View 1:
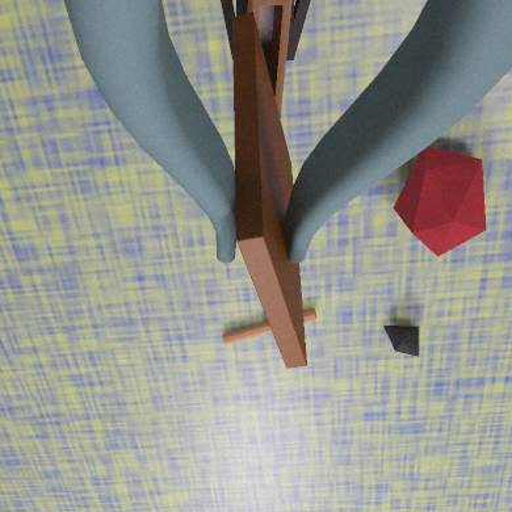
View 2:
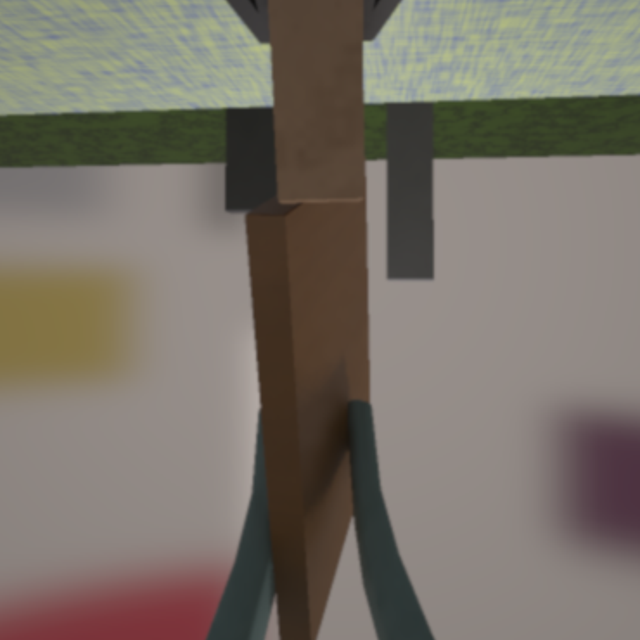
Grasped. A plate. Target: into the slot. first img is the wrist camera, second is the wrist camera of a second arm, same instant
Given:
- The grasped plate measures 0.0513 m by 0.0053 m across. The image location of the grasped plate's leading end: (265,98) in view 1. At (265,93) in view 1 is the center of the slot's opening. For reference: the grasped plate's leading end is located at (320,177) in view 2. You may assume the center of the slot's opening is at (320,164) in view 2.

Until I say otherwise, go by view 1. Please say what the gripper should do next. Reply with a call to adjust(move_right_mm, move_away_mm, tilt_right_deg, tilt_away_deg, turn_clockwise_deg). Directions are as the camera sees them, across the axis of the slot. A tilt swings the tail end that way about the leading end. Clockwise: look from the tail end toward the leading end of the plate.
adjust(0.0, 0.0, -1, 0, 16)

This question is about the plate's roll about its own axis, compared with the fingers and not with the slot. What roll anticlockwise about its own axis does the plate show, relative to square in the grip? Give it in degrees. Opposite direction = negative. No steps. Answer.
16
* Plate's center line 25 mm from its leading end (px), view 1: (268,163)
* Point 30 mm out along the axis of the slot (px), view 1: (267,172)
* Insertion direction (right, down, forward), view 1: [0.01, -0.86, 0.51]
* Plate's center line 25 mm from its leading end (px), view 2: (326,318)
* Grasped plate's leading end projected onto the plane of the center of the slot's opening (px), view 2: (320,164)
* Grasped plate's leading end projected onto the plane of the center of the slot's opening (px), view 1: (265,93)
